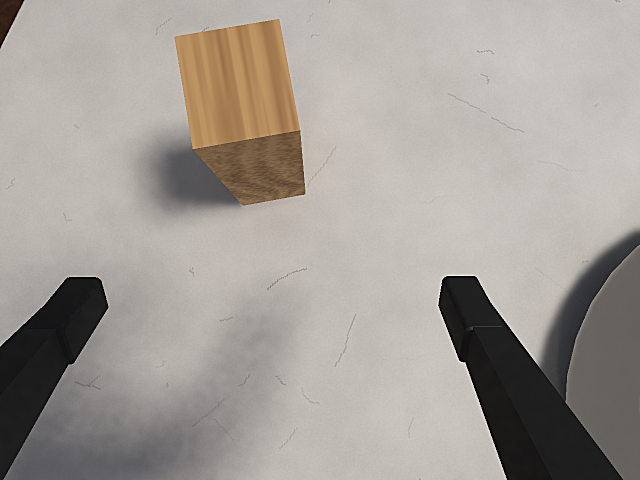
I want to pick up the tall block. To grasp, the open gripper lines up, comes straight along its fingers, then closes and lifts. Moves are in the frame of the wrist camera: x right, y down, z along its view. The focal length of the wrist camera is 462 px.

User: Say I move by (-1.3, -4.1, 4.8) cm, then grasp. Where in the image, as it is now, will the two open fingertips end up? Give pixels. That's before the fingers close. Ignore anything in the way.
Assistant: (131, 162) and (368, 162)

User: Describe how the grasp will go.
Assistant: It slips out as the fingers close.

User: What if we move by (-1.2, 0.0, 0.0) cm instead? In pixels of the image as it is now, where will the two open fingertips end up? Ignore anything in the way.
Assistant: (59, 293) and (393, 292)

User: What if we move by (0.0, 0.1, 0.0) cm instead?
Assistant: (105, 298) and (439, 297)
